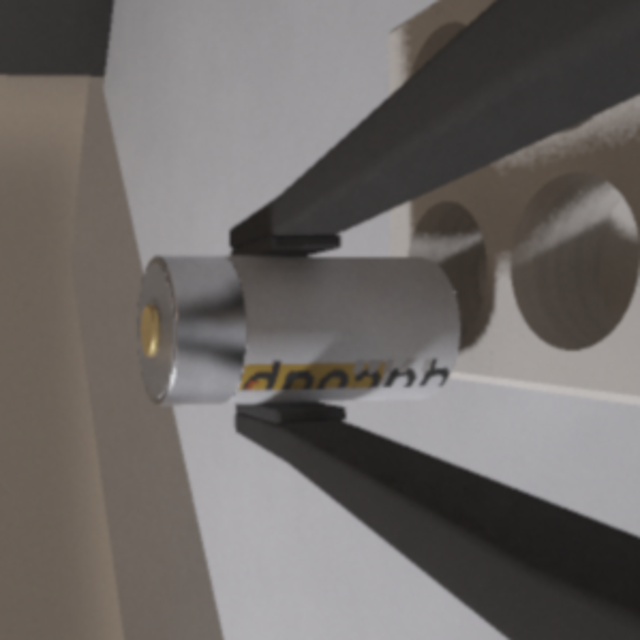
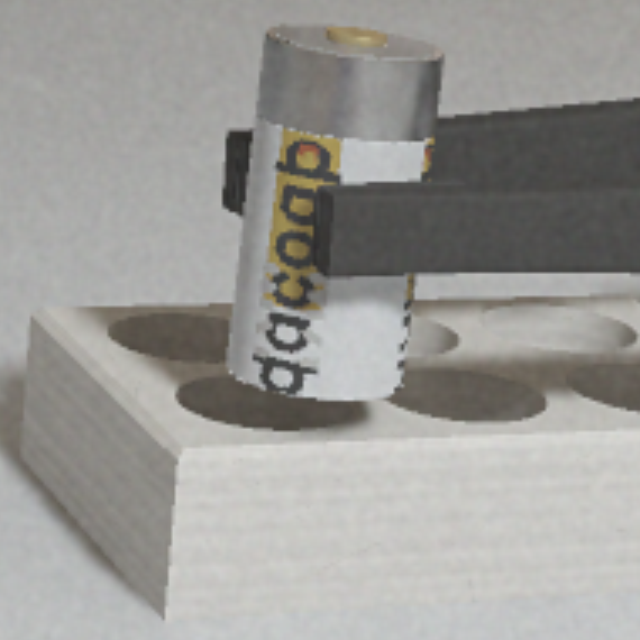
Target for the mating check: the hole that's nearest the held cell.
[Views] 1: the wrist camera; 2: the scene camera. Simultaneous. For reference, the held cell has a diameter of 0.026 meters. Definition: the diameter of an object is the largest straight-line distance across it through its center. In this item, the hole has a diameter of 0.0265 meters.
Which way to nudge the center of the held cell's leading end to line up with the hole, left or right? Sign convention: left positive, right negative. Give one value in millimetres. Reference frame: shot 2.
7.1
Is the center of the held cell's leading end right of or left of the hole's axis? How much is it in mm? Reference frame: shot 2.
right, 7.1 mm
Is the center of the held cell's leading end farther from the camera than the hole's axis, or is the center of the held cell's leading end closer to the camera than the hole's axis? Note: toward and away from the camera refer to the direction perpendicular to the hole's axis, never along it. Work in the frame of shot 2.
closer
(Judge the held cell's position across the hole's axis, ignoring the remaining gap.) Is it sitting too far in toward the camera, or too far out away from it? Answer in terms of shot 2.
Too far in toward the camera
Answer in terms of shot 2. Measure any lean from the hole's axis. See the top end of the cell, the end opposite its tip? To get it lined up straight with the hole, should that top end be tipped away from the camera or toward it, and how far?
Toward the camera, 2 degrees.
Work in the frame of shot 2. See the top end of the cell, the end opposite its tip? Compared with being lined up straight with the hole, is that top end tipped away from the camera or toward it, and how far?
Away from the camera, 2 degrees.
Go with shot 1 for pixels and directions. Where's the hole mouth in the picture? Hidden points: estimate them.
(443,271)
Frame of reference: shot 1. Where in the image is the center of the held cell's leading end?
(417,327)
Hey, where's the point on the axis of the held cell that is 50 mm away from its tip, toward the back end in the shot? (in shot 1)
(153,330)
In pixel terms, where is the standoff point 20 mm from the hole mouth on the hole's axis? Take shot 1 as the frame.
(342,273)
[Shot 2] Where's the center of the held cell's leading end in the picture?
(314,376)
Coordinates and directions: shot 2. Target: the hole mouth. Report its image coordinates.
(263,402)
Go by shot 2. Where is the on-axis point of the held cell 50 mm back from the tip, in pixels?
(355,41)
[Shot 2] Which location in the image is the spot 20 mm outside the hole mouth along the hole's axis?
(275,273)
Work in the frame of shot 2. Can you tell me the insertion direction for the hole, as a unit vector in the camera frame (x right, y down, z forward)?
[-0.09, 0.96, 0.27]
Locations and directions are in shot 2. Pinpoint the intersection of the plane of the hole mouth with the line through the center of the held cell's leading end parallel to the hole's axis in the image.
(309,423)
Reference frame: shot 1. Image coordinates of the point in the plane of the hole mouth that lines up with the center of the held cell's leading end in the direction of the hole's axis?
(454,326)
